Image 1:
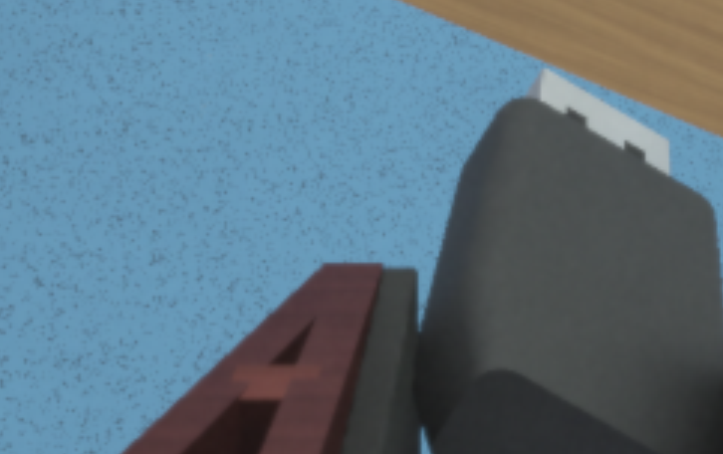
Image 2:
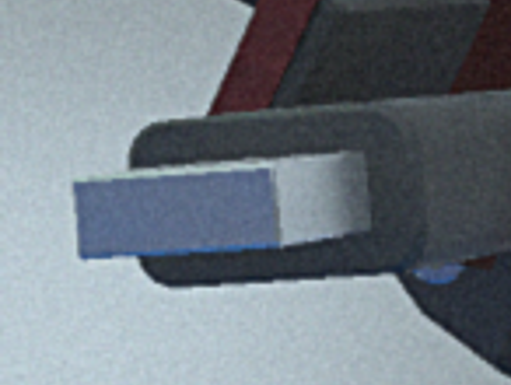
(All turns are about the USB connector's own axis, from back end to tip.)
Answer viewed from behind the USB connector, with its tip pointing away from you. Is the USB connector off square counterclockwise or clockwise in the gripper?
clockwise
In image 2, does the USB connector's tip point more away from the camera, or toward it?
toward
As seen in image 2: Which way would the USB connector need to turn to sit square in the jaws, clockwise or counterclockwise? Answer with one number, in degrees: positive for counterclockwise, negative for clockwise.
-31
